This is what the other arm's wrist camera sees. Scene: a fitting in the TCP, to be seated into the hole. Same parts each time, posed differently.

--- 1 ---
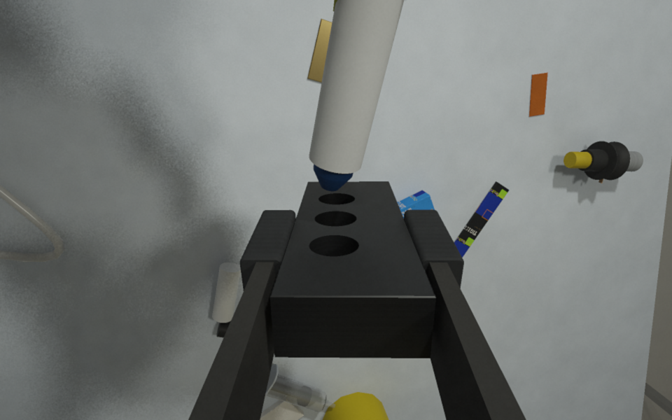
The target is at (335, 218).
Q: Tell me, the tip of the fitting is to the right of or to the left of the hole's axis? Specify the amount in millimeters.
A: left, 1.7 mm
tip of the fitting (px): (329, 186)
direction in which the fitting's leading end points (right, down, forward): [-0.19, 0.83, 0.53]

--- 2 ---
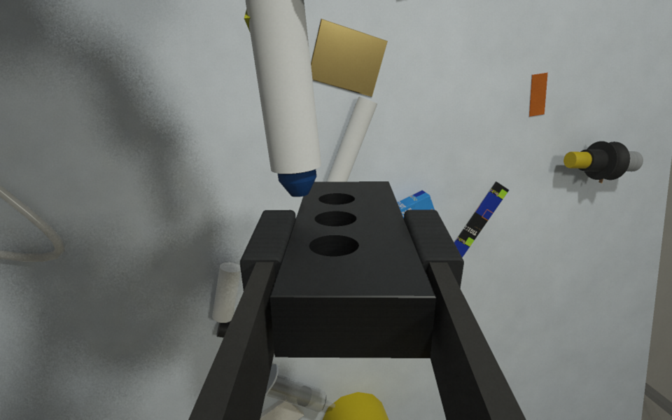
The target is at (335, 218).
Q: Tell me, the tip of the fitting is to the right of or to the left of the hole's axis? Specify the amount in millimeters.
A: left, 11.2 mm
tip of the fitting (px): (299, 194)
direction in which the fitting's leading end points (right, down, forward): [0.09, 0.94, 0.33]

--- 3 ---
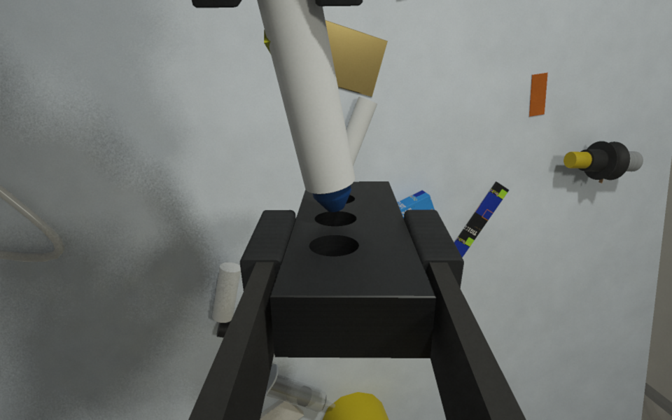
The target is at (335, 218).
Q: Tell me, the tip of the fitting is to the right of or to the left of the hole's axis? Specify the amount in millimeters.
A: 0.0 mm
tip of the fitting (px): (335, 207)
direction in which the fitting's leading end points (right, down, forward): [0.20, 0.88, 0.44]

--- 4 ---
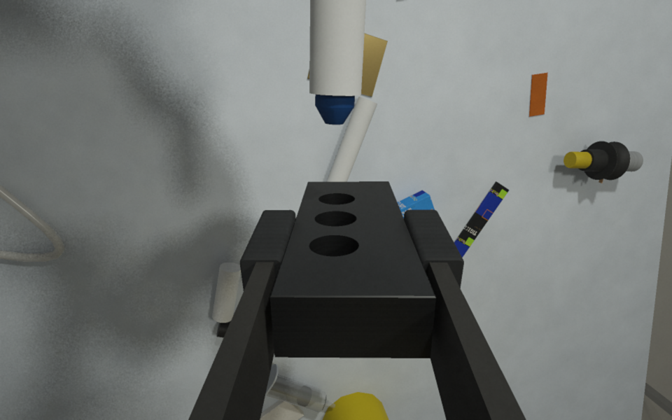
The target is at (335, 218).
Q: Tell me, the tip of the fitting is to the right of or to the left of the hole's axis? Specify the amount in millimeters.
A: left, 0.1 mm
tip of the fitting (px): (334, 123)
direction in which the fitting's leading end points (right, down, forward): [-0.03, 0.94, 0.34]

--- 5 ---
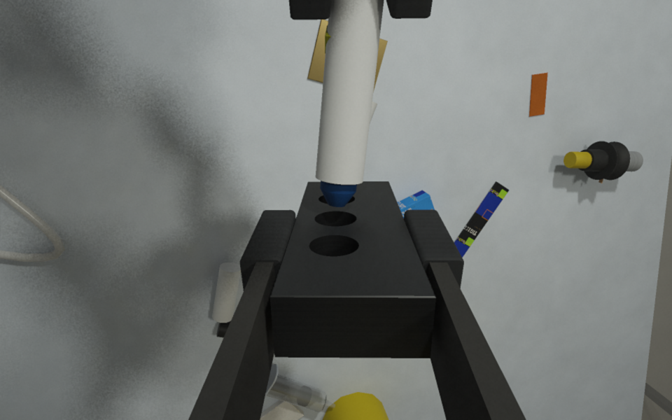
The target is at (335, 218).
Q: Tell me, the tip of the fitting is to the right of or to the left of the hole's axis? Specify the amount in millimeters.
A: right, 0.4 mm
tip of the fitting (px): (336, 204)
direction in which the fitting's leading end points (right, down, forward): [-0.09, 0.95, 0.28]

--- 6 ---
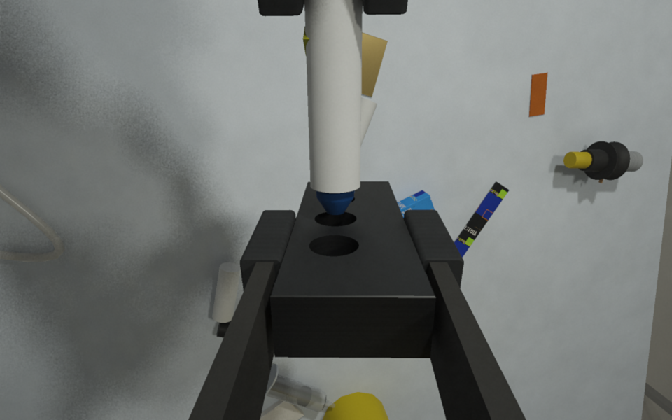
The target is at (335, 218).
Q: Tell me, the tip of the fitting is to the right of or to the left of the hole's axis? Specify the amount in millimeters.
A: 0.0 mm
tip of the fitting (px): (335, 211)
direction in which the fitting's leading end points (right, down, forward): [0.01, 0.94, 0.34]

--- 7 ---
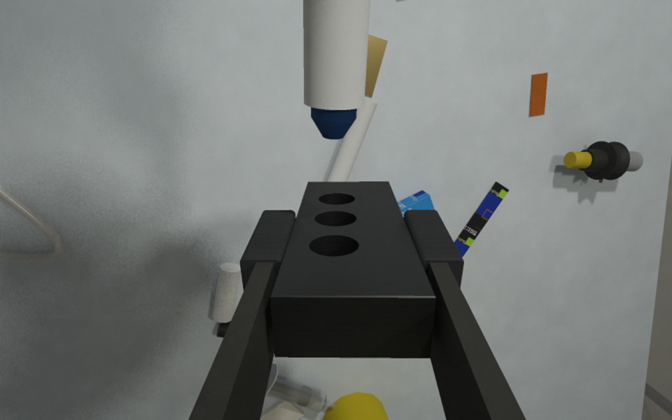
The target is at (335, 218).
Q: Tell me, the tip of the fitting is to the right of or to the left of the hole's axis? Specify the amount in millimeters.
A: left, 0.5 mm
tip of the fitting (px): (333, 136)
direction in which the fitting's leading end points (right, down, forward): [-0.03, 0.89, 0.45]
